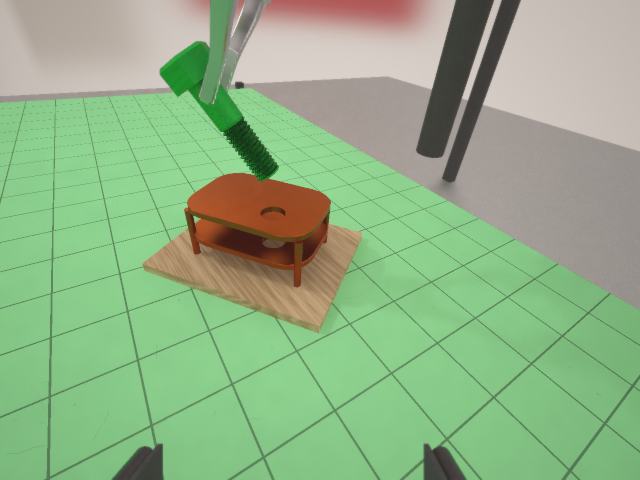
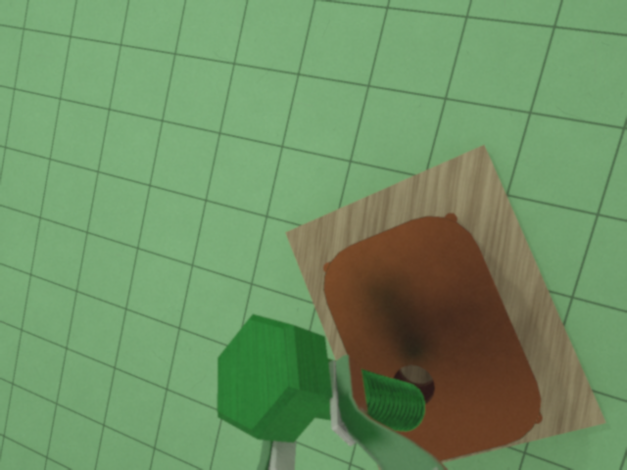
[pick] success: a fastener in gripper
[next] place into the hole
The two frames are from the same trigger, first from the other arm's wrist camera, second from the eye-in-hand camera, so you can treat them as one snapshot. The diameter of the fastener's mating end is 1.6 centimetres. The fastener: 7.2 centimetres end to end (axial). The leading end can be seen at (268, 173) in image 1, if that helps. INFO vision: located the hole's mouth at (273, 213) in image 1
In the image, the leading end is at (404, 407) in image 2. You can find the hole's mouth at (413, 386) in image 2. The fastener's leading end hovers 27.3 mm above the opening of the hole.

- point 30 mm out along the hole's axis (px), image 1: (272, 170)
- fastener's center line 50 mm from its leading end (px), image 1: (212, 97)
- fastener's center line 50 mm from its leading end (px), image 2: (312, 385)
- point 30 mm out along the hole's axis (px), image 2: (405, 418)
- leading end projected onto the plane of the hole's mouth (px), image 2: (412, 379)
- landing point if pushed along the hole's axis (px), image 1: (270, 211)
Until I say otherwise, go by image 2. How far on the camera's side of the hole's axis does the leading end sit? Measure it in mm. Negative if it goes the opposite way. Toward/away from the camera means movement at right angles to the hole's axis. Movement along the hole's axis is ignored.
2
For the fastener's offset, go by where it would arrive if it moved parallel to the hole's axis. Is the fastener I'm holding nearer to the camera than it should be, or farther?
It's nearer than it should be.
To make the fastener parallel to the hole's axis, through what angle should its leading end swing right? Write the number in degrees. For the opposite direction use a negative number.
-28
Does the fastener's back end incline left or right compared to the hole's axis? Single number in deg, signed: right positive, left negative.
-28
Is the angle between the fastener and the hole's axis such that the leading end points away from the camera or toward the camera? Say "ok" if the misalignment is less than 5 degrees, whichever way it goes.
away
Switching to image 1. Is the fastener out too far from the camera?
Yes
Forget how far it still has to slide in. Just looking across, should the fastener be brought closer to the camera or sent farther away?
closer
